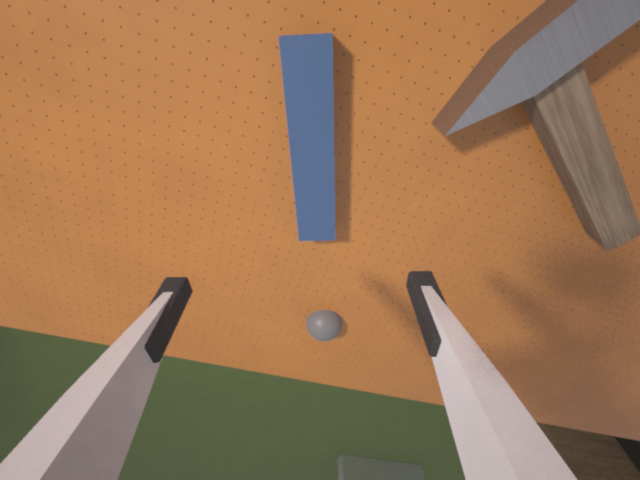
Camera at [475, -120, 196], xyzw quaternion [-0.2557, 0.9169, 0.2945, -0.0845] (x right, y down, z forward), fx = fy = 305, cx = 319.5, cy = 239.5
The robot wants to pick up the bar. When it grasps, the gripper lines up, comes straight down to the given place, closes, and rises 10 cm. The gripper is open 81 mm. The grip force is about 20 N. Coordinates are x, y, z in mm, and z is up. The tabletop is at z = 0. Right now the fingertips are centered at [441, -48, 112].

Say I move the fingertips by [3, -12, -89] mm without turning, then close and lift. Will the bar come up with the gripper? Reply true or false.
false

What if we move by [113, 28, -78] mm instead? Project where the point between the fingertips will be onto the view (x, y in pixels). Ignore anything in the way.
[88, 128]

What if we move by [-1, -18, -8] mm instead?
[324, 237]
